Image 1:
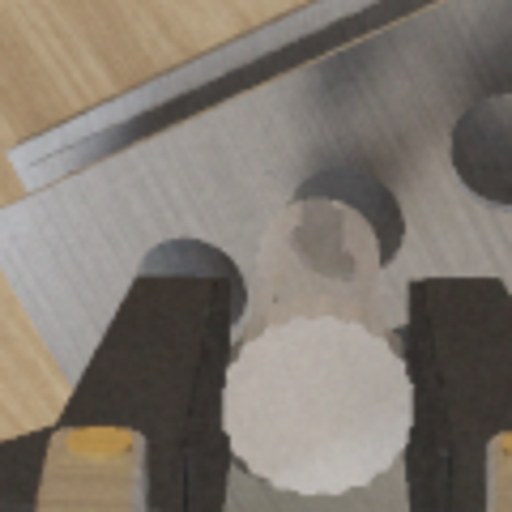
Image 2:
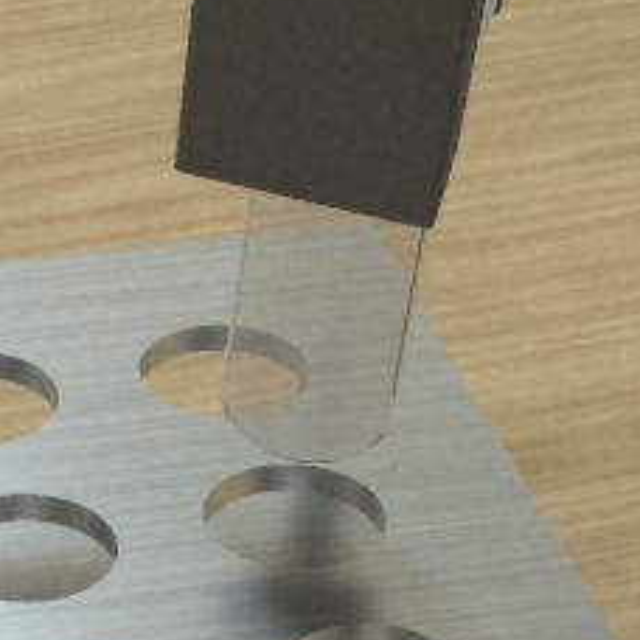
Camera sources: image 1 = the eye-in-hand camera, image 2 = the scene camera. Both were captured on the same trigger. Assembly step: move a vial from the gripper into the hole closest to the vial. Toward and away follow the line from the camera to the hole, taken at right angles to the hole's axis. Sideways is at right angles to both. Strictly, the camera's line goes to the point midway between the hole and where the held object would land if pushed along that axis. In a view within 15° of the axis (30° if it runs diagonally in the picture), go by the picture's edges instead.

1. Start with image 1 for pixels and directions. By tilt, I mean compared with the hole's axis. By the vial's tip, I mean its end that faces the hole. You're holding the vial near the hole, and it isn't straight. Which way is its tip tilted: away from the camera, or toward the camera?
away
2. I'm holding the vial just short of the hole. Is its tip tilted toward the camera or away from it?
Away from the camera.
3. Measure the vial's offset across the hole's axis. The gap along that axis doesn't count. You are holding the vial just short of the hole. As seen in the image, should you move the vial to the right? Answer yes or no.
Yes
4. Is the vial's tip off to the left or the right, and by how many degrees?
The left, 6.5°
